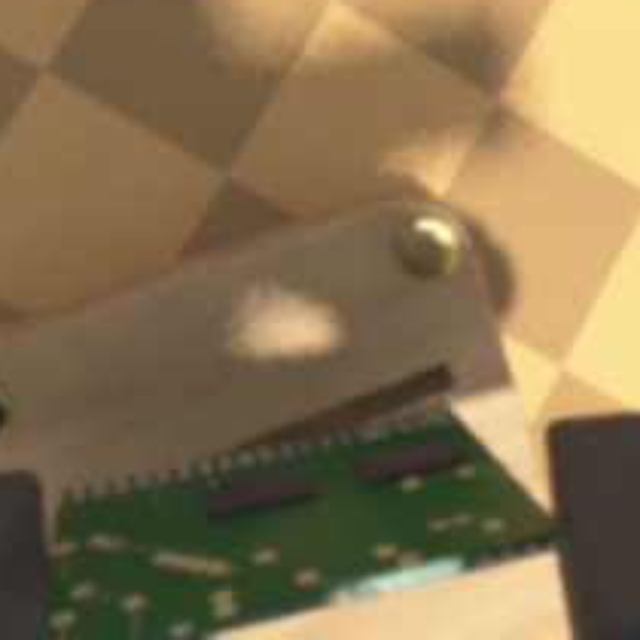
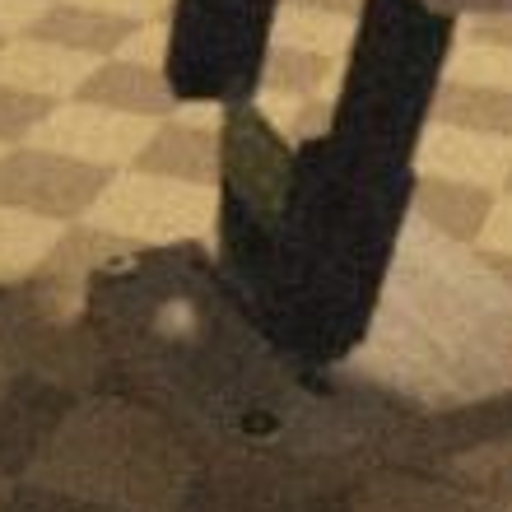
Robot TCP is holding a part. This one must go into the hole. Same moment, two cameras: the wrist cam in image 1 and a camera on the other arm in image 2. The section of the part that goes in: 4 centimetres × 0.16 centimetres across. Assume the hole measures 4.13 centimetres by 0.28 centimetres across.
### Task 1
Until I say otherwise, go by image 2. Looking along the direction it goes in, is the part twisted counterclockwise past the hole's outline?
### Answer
No.

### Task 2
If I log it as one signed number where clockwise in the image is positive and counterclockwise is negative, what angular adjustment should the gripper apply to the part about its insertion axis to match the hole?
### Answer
-11°

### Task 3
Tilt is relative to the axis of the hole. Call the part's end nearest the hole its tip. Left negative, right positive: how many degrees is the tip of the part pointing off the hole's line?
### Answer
2°

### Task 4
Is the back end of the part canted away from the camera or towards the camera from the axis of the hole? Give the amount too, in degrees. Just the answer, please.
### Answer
2 deg away

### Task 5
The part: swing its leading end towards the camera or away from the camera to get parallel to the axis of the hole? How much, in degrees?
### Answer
2 deg away

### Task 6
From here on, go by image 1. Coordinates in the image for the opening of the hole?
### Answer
(262, 451)

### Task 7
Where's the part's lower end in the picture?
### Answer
(263, 454)

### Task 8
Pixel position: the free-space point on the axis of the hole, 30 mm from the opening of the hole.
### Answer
(299, 589)

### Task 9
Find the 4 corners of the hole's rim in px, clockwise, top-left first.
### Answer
(55, 518), (446, 363), (454, 389), (63, 545)

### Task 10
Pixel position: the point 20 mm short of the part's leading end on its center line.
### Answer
(295, 534)

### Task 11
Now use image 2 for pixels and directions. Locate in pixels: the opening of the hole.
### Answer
(258, 322)

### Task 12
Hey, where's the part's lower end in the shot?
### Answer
(259, 317)

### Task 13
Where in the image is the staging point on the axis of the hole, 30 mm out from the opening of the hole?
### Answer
(271, 147)

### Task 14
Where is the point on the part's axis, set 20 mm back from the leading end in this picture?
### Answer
(264, 200)

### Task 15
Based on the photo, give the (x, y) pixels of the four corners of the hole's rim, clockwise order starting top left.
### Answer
(188, 259), (204, 256), (337, 393), (320, 398)

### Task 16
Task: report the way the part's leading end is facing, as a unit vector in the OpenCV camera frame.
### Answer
[-0.04, 0.92, 0.40]

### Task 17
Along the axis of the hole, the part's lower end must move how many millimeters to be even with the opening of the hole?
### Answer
1 mm

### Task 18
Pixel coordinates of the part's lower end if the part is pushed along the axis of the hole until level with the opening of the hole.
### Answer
(259, 322)

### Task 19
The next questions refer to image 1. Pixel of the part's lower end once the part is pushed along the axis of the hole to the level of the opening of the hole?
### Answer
(262, 451)
